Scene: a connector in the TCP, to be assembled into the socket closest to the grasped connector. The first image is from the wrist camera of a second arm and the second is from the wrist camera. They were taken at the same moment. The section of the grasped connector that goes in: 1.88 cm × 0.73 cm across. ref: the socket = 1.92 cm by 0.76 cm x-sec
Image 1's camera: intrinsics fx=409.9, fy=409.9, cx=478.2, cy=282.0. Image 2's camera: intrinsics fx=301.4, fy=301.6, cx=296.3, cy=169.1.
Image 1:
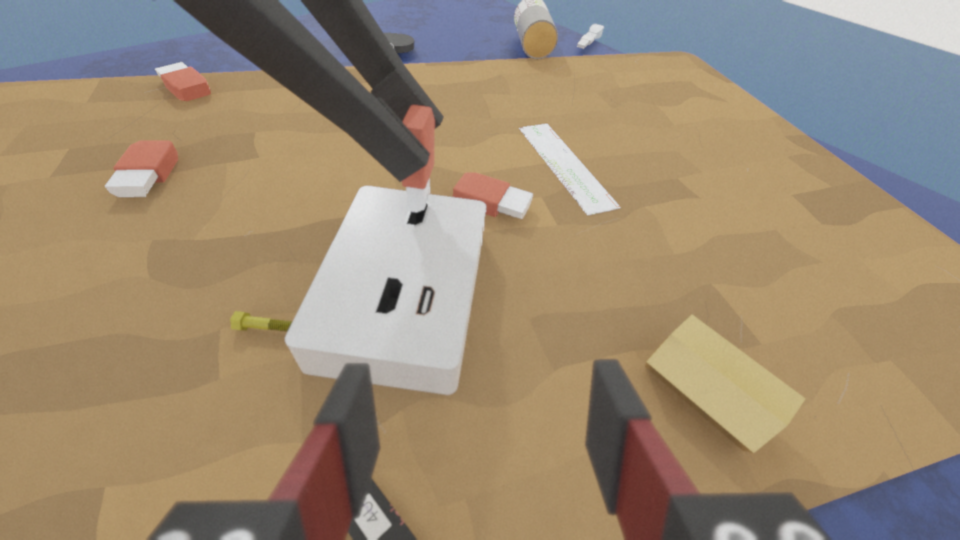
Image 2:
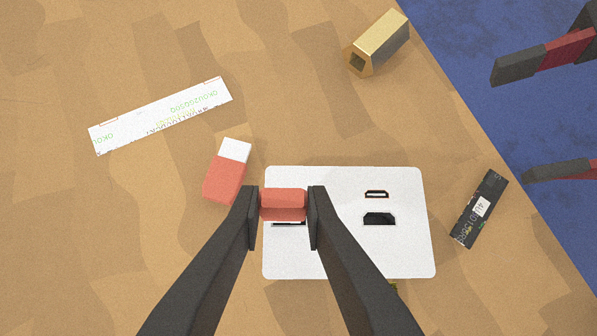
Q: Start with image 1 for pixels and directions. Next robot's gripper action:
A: Move the connector 1.1 mm left and 3.2 mm towards the camera. Then push it straight in.
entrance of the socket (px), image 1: [418, 212]
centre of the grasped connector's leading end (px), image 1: [419, 199]
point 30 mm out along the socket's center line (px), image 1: [415, 160]
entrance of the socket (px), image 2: [289, 218]
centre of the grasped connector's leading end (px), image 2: [283, 216]
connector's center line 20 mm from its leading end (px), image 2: [283, 209]
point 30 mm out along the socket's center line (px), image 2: [290, 208]
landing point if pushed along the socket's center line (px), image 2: [283, 218]
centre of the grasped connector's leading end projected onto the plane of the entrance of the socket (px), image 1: [420, 208]
